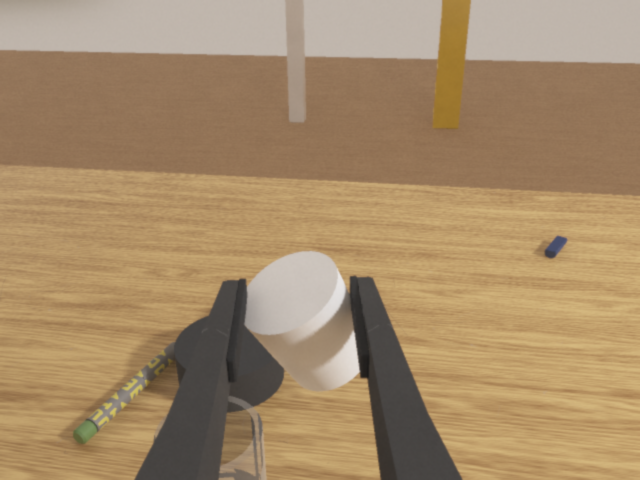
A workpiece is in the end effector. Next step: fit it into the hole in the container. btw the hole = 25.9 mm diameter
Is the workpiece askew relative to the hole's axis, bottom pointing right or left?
right
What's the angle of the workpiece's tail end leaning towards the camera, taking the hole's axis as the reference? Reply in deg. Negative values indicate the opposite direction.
10
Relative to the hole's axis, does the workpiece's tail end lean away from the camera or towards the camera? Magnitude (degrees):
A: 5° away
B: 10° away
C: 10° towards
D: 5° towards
C
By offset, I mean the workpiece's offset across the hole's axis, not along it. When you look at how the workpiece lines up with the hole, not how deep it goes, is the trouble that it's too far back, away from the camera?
Yes
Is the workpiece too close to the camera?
No.
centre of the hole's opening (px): (208, 432)
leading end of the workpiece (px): (330, 353)
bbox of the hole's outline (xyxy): [161, 400, 254, 468]
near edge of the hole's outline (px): (206, 468)
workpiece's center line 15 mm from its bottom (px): (307, 319)
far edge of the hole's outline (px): (210, 400)
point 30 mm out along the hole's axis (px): (197, 346)
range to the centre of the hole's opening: 18.3 cm
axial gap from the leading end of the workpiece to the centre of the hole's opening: 23.4 mm
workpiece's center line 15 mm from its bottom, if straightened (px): (329, 307)
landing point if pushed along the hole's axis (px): (330, 418)
